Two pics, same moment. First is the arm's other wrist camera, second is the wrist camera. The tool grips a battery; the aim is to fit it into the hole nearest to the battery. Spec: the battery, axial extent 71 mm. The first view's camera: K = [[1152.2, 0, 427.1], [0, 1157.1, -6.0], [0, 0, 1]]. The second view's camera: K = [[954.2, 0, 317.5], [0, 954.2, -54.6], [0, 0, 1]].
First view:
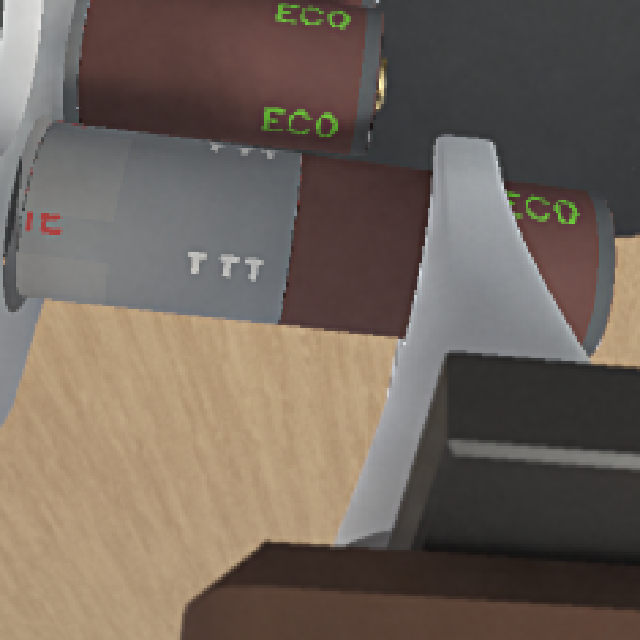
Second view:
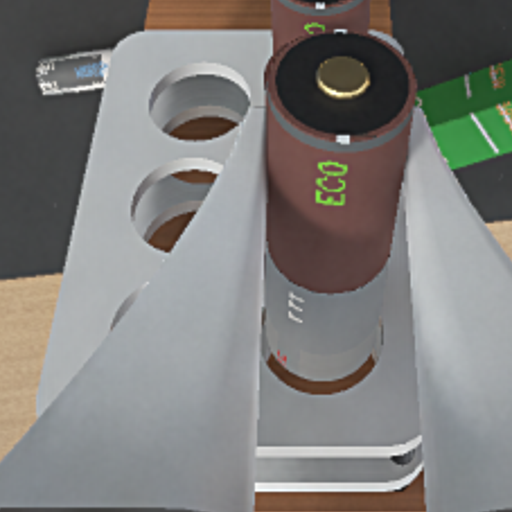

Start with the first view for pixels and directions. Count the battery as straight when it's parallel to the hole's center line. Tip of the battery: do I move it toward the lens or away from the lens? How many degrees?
Away from the lens, 2°

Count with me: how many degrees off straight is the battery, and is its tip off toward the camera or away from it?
2 degrees, toward the camera.

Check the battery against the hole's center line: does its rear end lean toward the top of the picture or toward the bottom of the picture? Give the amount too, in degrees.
down, 1 degree

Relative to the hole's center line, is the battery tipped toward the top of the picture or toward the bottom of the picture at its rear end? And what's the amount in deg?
down, 1 degree
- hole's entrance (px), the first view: [31, 211]
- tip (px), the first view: [37, 207]
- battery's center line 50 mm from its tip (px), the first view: [440, 256]
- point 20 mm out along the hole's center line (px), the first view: [197, 227]
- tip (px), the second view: [321, 326]
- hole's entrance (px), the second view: [321, 331]
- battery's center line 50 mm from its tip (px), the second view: [335, 166]
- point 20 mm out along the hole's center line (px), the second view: [321, 275]
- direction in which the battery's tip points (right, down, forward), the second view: [-0.04, 0.76, 0.65]
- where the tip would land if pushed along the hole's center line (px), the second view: [321, 328]
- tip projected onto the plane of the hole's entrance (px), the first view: [32, 206]
